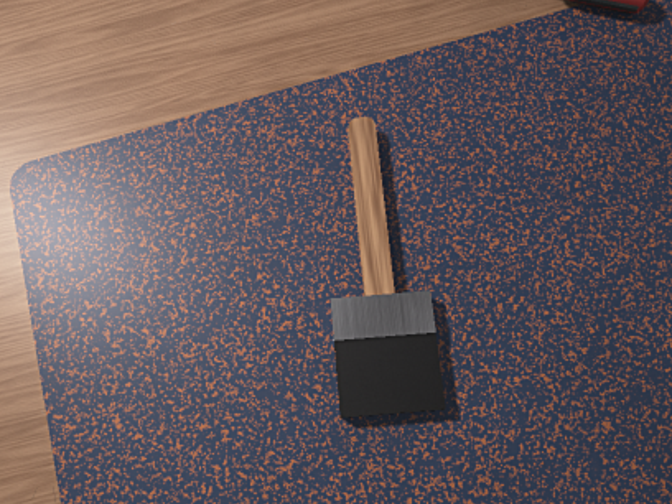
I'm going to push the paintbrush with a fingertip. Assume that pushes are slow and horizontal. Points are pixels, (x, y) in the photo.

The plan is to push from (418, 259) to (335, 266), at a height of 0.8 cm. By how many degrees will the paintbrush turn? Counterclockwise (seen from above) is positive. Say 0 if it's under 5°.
26
